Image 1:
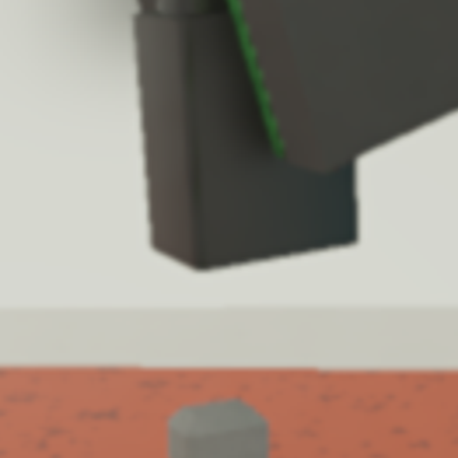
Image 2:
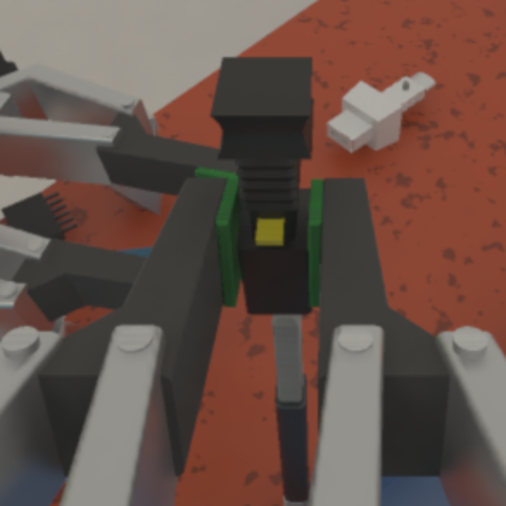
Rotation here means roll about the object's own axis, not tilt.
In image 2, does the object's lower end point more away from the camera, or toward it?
away
